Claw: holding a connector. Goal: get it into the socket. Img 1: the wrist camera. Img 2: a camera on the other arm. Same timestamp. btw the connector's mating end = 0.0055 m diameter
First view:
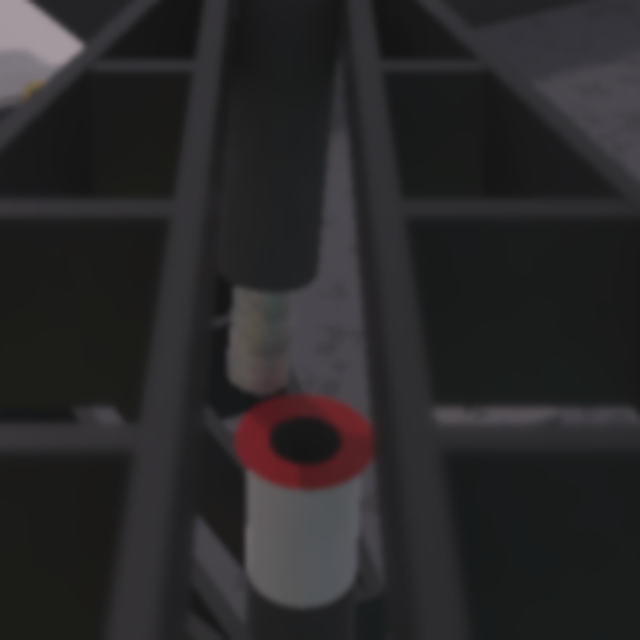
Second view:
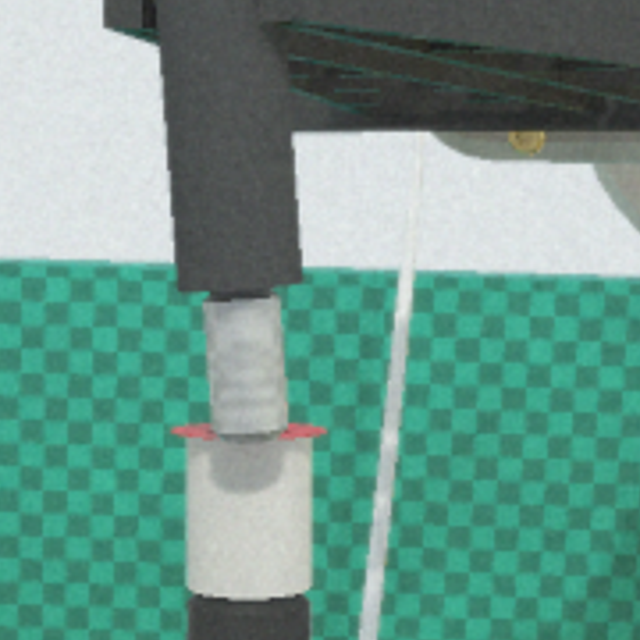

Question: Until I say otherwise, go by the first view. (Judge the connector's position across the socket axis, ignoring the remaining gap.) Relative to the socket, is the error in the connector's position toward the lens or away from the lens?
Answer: Away from the lens
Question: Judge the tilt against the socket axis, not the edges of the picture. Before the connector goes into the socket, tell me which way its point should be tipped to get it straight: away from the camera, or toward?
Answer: Away
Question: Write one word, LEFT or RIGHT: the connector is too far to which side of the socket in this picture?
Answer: LEFT
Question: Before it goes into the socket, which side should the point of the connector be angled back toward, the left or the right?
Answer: It should be angled back toward the right.
